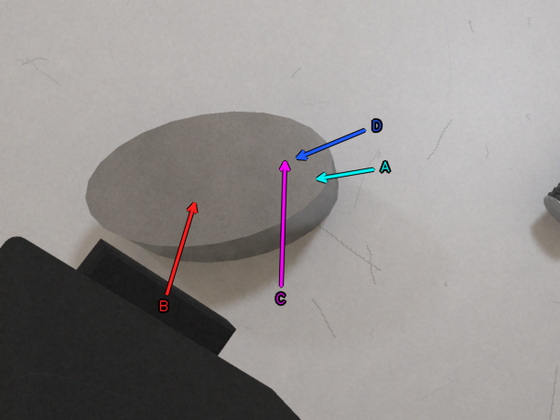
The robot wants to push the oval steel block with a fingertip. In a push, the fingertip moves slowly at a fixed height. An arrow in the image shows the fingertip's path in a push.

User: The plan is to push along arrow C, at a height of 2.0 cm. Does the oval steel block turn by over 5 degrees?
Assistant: Yes
